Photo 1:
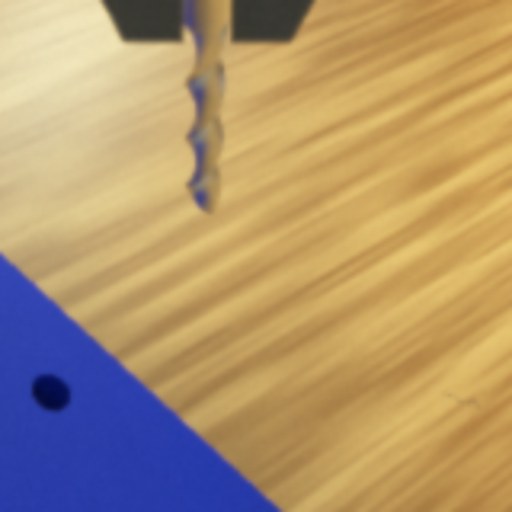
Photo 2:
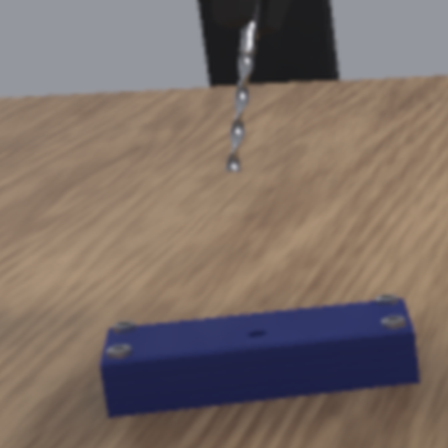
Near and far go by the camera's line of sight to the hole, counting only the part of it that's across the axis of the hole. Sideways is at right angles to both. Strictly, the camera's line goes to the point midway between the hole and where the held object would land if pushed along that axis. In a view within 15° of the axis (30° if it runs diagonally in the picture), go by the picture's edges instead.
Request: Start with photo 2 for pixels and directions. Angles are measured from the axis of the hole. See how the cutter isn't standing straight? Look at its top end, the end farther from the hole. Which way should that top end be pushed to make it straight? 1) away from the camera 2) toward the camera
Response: 2
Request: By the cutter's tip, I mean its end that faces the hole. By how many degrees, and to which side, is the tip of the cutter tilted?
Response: 14° to the left
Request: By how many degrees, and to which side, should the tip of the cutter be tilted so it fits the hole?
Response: 14° to the right
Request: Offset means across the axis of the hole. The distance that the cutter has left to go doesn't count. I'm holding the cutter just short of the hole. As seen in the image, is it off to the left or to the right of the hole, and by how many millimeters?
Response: To the left, 0.7 mm
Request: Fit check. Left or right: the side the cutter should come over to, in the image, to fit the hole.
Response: Right
